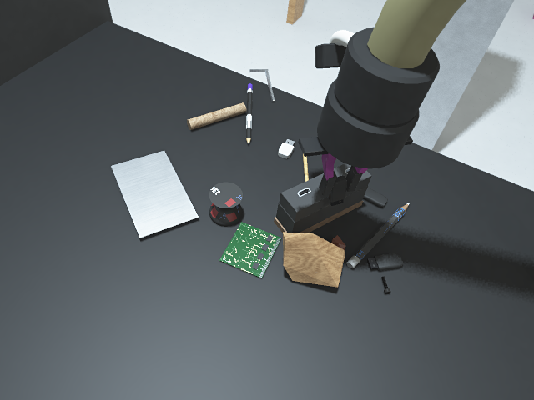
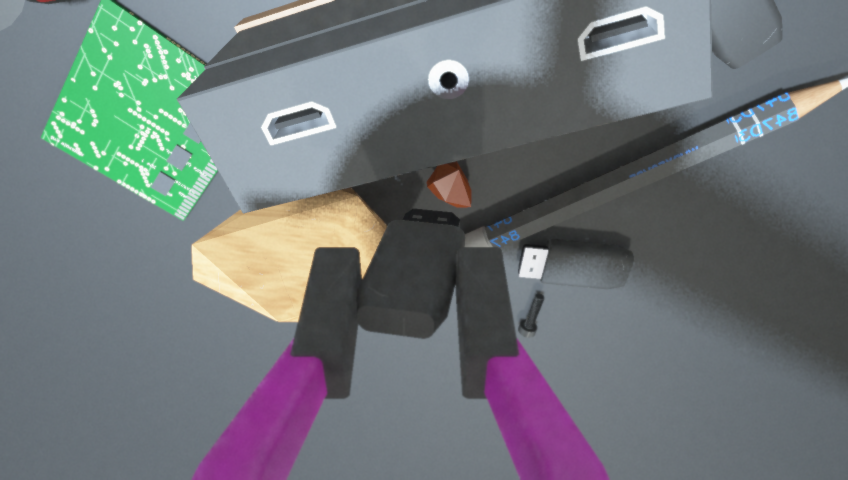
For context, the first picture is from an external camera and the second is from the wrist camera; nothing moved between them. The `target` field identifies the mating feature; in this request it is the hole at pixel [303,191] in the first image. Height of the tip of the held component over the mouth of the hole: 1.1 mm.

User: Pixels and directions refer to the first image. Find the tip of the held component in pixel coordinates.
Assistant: [336, 203]

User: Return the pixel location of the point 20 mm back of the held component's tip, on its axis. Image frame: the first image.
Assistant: [337, 191]

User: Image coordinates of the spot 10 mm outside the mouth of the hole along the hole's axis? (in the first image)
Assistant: [305, 186]

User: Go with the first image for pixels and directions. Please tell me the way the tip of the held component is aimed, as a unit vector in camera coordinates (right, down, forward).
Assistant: [0.07, 0.64, 0.76]

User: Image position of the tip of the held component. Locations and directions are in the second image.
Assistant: [432, 217]

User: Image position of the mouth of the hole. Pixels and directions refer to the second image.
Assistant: [296, 122]

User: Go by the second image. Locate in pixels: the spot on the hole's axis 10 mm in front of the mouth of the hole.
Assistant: [286, 142]

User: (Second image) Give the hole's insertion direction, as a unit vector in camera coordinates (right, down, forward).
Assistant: [0.05, -0.59, 0.80]

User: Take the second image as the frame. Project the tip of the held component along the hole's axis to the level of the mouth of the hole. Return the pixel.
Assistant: [432, 215]

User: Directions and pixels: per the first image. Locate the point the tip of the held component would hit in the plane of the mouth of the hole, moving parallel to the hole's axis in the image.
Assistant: [336, 203]

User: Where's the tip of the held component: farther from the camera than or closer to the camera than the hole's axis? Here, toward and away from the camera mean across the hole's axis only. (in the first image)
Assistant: closer

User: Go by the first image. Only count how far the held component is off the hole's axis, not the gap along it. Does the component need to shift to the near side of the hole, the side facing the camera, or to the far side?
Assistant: far

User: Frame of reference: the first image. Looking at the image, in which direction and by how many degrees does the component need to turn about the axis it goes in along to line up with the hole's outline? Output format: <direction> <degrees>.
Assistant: counterclockwise 17

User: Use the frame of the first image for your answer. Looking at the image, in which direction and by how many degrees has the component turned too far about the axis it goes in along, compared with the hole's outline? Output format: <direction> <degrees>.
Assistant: clockwise 17

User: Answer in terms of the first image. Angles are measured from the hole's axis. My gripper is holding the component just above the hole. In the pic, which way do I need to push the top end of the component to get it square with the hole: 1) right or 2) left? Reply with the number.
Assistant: 1

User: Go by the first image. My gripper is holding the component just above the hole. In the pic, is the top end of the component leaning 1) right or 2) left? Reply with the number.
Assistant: 2

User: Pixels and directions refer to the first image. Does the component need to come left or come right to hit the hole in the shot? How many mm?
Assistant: Left, 39.8 mm

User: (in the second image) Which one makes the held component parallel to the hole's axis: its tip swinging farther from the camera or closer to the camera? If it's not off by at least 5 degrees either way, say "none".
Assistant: none
